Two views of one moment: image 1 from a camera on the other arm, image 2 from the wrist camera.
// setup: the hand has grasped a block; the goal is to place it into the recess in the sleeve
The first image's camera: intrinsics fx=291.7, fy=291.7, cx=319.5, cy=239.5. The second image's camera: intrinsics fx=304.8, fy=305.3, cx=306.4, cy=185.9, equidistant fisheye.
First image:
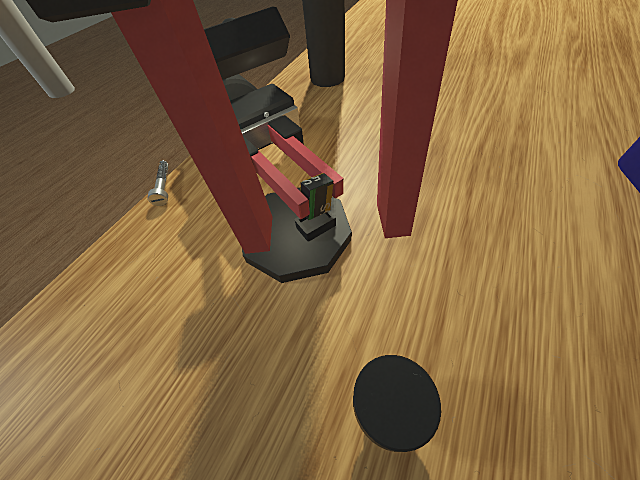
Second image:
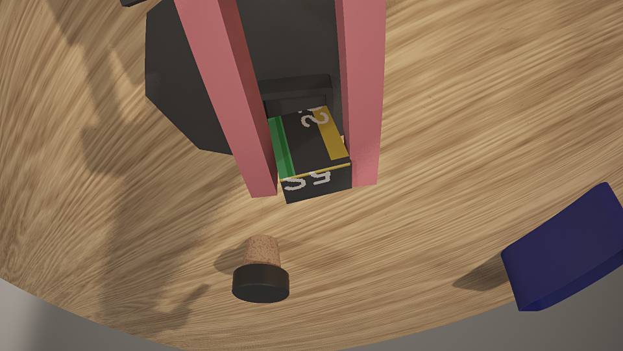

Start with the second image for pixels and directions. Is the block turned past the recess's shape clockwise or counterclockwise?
counterclockwise

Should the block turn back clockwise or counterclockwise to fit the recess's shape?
clockwise

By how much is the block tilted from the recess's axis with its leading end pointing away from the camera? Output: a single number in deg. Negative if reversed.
+1

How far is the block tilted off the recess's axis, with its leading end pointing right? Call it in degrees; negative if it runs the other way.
-10

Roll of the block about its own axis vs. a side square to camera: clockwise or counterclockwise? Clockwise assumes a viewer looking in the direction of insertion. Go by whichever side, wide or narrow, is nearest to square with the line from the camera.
Clockwise

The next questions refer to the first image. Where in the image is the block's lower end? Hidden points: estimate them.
[315, 211]

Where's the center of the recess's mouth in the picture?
[315, 218]

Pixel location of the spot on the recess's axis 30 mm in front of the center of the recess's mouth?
[311, 193]

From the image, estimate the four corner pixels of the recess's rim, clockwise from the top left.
[298, 219], [321, 206], [331, 216], [307, 230]

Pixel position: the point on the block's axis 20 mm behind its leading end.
[316, 193]

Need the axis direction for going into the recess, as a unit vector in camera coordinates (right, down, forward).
[0.07, 0.59, 0.80]

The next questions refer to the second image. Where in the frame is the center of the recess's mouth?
[296, 112]

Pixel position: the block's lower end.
[299, 124]

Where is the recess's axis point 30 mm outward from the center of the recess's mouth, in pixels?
[297, 164]

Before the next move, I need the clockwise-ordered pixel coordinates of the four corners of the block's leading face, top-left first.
[267, 118], [326, 104], [328, 130], [273, 142]

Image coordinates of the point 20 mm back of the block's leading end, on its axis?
[310, 159]

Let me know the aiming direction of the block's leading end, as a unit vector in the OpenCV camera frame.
[-0.21, -0.74, 0.64]

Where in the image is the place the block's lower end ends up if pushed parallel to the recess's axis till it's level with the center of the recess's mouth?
[298, 111]

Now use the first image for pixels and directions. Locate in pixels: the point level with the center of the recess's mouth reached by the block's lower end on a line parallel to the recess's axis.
[316, 217]

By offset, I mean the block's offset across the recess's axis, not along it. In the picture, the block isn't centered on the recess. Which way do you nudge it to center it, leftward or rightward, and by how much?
Leftward, 0.9 mm

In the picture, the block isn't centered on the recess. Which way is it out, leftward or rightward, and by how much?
Rightward, 0.9 mm
